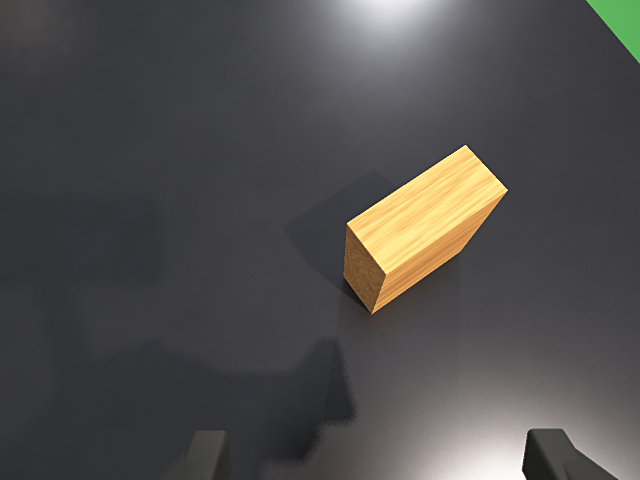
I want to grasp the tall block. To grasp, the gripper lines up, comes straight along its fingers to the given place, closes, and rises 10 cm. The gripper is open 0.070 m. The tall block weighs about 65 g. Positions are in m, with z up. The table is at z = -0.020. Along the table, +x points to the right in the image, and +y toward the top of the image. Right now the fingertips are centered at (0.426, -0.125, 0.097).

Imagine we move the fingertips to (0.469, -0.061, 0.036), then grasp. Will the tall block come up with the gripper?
No

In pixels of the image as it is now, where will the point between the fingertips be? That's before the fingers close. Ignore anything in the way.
(464, 267)

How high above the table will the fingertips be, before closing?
0.056 m
